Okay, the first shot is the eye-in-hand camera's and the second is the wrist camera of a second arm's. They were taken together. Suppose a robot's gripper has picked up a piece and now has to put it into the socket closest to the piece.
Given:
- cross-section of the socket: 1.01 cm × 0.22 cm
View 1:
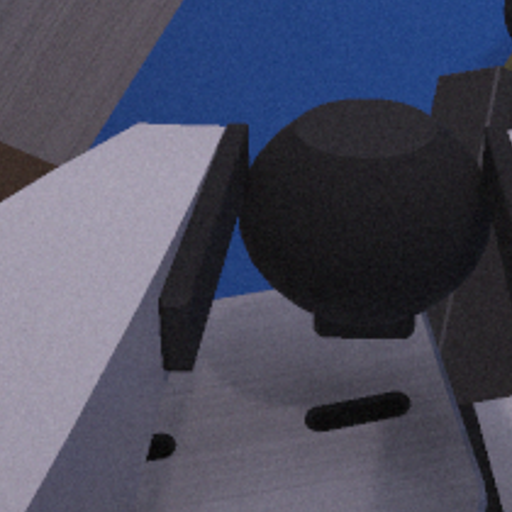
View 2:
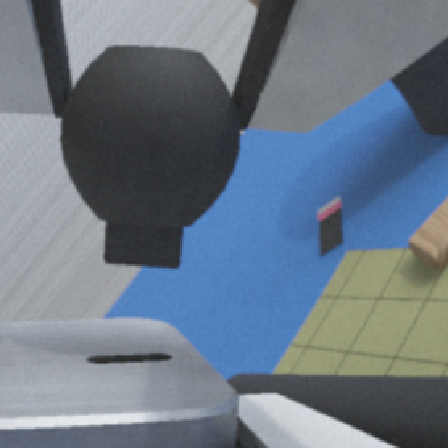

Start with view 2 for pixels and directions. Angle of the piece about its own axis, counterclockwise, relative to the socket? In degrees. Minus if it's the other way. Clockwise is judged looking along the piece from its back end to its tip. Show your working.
Across its tip, its midline runs from (105, 262) to (177, 267)
Matched to the socket, that would run from (106, 264) to (176, 266)
So it's rolled about 13° clockwise
Final answer: -13
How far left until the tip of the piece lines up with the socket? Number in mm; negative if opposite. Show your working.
Tip at (141, 265), socket at (129, 358)
Gap along the axis ≈ 11.8 mm
Pushed straight in, it lands at (139, 354)
Its miss has a component of 9.3 px right
Scale that way ≈ 7.76 px/mm
Offset = 9.3 / 7.76 = 1.2 mm
Final answer: 1.2
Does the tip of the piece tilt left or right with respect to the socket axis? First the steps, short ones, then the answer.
Tip at (141, 265)
20 mm back along its center line: (152, 105)
If it were straight, that would be at (143, 104)
The difference has a component of 8.7 px right
At about 8.13 px/mm, that's 8.7 / 8.13 = 1.1 mm
Its back end leans asin(1.1 / 20) = 3° that way, so its tip points left
Final answer: left
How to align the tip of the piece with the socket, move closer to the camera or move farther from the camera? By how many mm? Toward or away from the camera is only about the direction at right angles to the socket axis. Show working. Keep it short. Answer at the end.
View 2: tip at (141, 265), socket at (129, 358)
View 1: tip at (364, 331), socket at (357, 411)
Let g be the gap along the axis, d the offset away from view 2's camera, and s the offset to the right in view 2
s ≈ 1.2 mm
In view 2 it looks 11.7 mm out along the axis: 0.95 g + 0.32 d = 11.7
In view 1 it looks 7.9 mm out along the axis: 0.55 g + 0.83 d - 0.08 s = 7.9
Solving: g = 11.7 mm, d = 1.9 mm
Final answer: closer, 1.9 mm
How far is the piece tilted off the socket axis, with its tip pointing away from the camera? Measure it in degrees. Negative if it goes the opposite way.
-1
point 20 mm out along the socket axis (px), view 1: (346, 292)
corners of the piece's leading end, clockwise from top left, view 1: (317, 322), (411, 324), (411, 339), (316, 337)
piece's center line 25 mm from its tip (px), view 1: (365, 144)
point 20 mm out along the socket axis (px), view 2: (133, 201)
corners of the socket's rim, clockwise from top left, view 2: (90, 357), (165, 353), (169, 359), (92, 363)
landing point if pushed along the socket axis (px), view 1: (369, 397)
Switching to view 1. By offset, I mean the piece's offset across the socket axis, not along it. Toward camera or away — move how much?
1.7 mm toward the camera.
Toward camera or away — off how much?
1.7 mm away from the camera.
